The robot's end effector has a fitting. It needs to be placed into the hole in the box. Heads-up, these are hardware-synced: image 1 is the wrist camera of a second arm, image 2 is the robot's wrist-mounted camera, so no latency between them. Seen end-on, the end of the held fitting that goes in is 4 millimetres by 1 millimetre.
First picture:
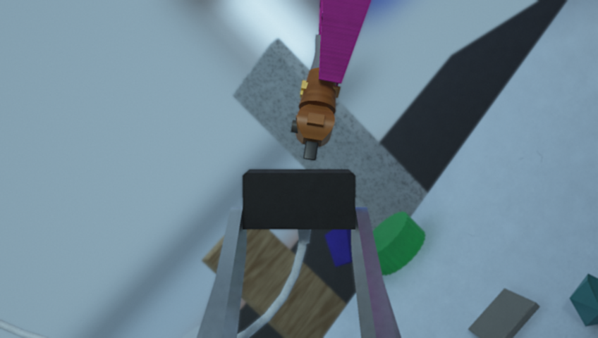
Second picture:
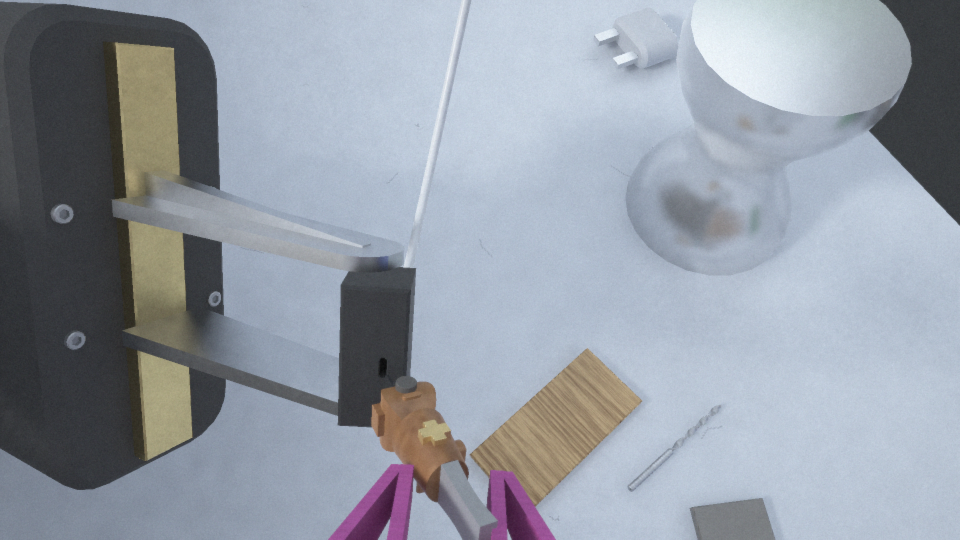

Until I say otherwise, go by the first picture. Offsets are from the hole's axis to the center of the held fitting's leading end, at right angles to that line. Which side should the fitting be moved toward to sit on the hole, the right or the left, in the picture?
left

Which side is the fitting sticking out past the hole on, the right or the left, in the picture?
right

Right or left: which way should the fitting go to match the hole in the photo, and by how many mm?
Left, 1.6 mm

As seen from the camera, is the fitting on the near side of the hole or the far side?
far

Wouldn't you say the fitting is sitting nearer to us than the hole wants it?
No

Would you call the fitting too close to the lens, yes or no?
No

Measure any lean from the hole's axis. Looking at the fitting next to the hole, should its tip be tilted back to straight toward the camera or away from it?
Its tip should be tilted back away from the camera.

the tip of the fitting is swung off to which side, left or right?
left

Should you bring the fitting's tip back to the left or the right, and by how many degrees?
The right, 8°
